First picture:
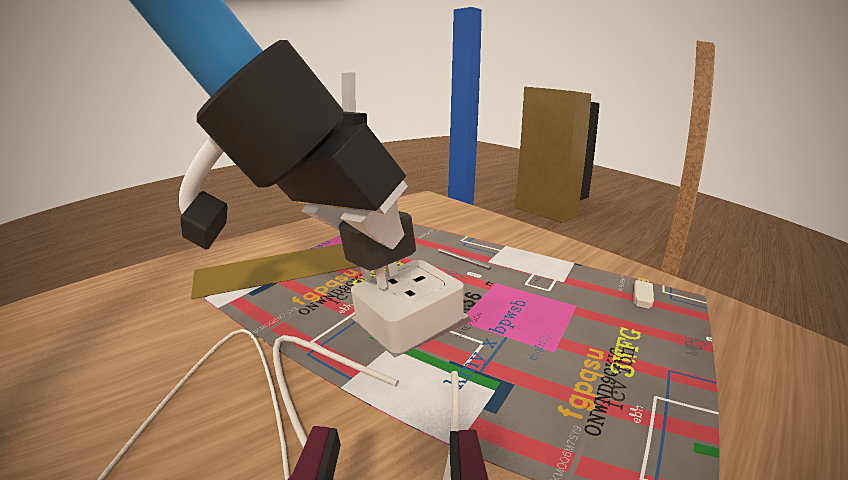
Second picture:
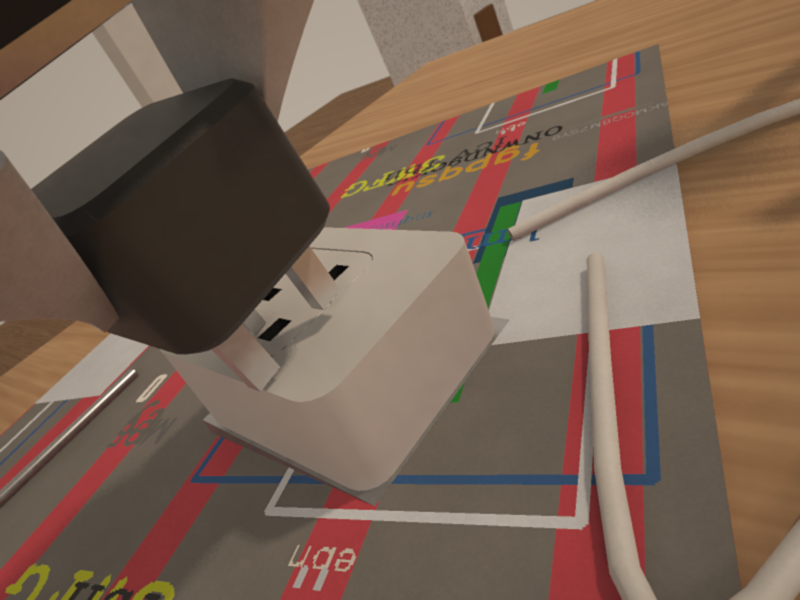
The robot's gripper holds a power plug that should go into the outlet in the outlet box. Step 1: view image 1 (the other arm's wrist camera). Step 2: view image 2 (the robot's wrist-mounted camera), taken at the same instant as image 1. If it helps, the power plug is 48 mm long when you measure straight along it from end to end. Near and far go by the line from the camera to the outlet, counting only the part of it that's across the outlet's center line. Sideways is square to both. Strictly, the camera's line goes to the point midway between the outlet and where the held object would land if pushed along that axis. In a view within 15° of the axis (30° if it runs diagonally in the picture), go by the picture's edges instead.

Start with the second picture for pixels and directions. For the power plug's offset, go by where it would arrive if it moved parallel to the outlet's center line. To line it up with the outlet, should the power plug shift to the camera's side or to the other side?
the other side
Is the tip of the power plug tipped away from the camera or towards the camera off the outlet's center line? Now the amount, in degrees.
away, 3°
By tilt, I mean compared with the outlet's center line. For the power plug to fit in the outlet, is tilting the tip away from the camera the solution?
No
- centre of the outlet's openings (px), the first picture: (411, 282)
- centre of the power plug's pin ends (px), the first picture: (384, 278)
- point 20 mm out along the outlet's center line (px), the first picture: (409, 259)
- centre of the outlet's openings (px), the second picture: (282, 296)
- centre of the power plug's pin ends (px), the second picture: (271, 332)
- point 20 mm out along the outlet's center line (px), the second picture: (243, 230)
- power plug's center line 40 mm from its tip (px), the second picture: (146, 187)
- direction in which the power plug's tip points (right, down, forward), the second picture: [0.43, 0.69, 0.59]
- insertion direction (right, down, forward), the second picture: [0.35, 0.78, 0.52]
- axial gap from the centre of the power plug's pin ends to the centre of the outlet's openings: 2.9 mm
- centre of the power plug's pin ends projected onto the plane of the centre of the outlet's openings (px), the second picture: (277, 341)
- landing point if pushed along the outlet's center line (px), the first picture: (385, 281)
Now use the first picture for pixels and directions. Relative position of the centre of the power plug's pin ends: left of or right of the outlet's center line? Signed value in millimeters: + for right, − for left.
-19.7
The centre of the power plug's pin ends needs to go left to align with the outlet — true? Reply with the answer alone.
no
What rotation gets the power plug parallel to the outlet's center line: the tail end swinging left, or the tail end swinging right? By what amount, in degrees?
right, 4°
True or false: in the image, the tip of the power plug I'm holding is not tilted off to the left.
True
